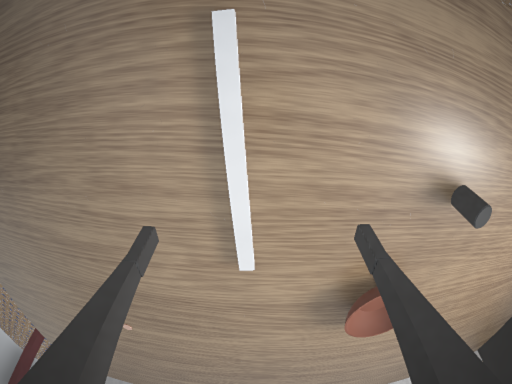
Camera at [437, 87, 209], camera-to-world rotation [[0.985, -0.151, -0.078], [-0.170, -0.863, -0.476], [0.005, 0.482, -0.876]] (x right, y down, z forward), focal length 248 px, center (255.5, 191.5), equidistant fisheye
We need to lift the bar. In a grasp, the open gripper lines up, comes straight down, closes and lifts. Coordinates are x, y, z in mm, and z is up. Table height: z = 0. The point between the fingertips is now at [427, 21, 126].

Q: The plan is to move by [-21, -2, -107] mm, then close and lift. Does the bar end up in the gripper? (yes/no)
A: no

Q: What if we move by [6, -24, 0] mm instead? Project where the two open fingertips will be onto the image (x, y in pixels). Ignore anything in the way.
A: [187, 270] and [363, 265]
